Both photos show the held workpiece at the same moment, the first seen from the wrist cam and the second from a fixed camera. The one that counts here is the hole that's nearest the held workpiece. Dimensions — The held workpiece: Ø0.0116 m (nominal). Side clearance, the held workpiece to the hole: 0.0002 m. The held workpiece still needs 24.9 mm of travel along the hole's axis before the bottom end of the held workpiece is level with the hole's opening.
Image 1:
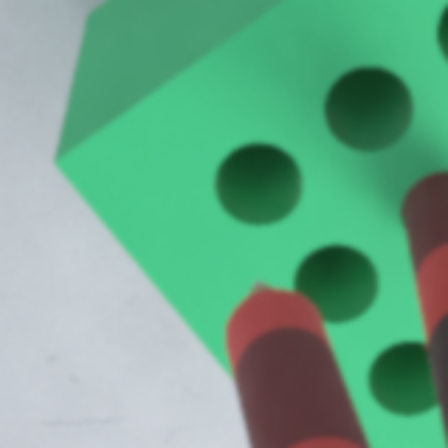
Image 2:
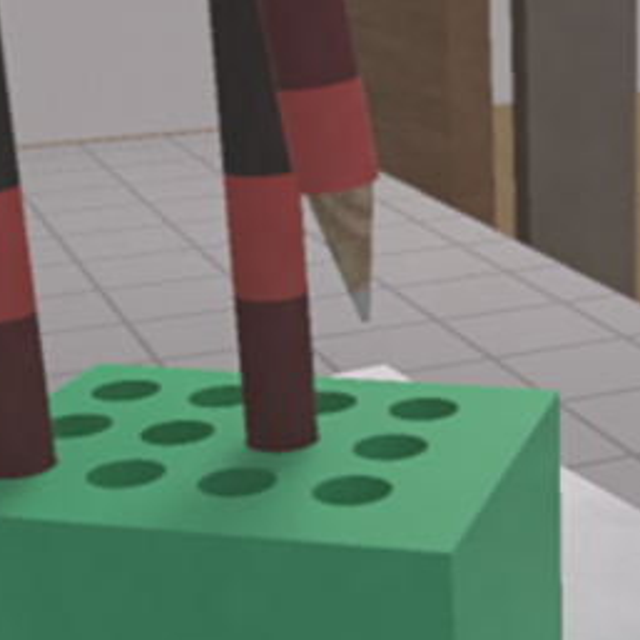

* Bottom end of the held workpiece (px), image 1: (258, 285)
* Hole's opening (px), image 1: (259, 184)
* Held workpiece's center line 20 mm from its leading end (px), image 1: (274, 336)
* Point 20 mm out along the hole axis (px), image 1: (260, 241)
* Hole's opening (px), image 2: (352, 490)
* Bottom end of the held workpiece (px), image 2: (365, 321)
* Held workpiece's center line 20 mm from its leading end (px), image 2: (338, 183)
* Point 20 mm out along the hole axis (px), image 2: (344, 359)
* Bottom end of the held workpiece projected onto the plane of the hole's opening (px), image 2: (375, 483)
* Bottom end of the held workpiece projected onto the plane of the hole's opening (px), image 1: (256, 211)
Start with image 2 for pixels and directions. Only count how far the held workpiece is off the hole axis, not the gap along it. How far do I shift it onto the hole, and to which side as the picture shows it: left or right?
3.4 mm to the left
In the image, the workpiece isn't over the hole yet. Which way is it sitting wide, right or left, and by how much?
Right, 3.4 mm
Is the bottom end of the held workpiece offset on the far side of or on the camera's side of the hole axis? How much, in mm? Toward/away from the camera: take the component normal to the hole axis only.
1.9 mm to the far side
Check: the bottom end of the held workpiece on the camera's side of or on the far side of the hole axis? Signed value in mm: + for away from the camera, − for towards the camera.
1.9
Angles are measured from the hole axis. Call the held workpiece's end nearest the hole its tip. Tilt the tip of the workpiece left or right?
Left
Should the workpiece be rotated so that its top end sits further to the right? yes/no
yes
